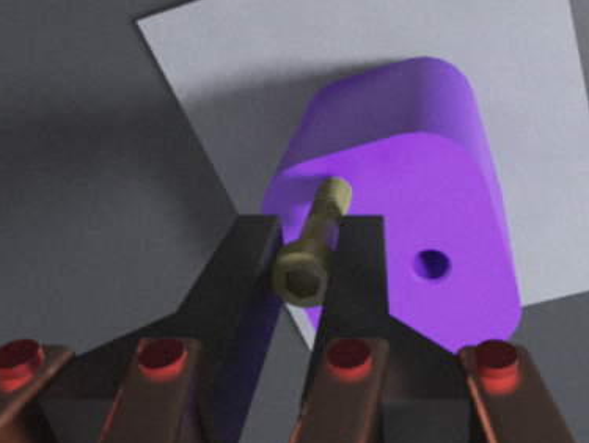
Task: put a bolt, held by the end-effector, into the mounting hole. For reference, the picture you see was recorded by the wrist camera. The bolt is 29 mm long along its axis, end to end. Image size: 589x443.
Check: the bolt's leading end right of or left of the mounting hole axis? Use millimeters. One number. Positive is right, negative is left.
-18.8
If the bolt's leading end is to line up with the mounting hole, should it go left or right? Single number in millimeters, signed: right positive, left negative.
18.8
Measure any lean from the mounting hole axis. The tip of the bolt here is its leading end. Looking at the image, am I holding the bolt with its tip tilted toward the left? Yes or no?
No
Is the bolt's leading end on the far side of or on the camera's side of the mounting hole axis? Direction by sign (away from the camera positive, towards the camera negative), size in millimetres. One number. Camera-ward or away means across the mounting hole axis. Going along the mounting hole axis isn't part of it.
-14.0
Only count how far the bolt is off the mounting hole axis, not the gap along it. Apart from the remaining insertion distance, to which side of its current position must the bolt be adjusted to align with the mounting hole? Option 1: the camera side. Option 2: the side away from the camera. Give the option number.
2
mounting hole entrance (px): x=430, y=266
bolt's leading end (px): x=336, y=191
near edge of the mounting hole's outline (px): x=433, y=251
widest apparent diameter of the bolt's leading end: 34 px
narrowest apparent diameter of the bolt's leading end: 29 px
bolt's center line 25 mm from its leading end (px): x=307, y=269
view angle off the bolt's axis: 28.1 degrees
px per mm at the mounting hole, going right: 5.2
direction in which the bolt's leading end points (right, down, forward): [0.03, -0.52, 0.85]
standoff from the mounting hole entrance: 1.6 mm
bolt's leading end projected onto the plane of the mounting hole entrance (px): x=337, y=187
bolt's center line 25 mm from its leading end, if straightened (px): x=312, y=271
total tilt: 1.9 degrees
